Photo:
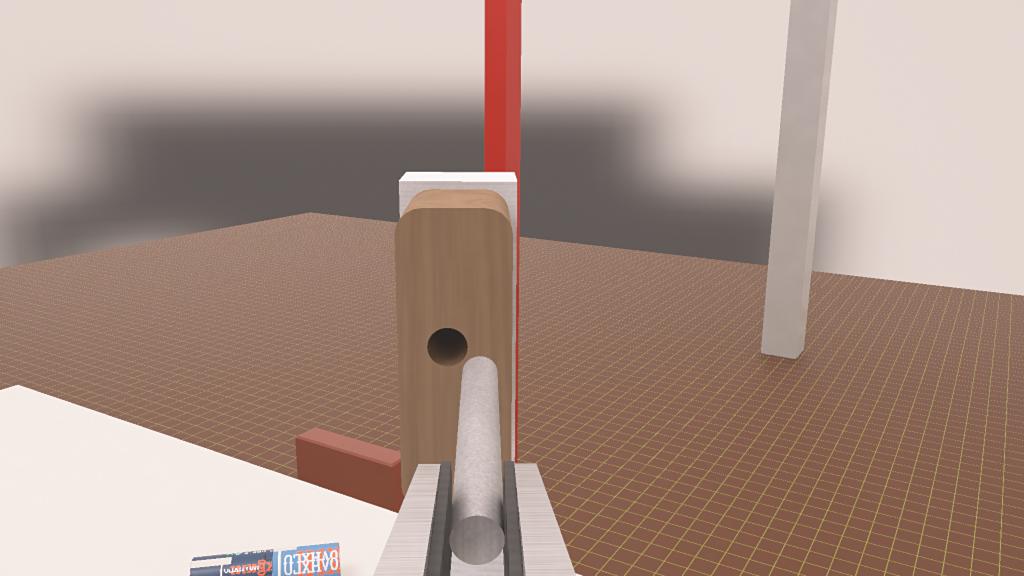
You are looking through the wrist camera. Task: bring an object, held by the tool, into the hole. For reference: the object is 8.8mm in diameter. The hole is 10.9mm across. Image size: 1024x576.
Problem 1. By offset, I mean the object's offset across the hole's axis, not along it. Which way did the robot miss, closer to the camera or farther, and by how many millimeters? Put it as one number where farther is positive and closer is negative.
+0.6 mm

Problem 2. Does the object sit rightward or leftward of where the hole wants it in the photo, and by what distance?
Rightward, 8.8 mm

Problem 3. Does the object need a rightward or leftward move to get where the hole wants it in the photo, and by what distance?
Leftward, 8.8 mm
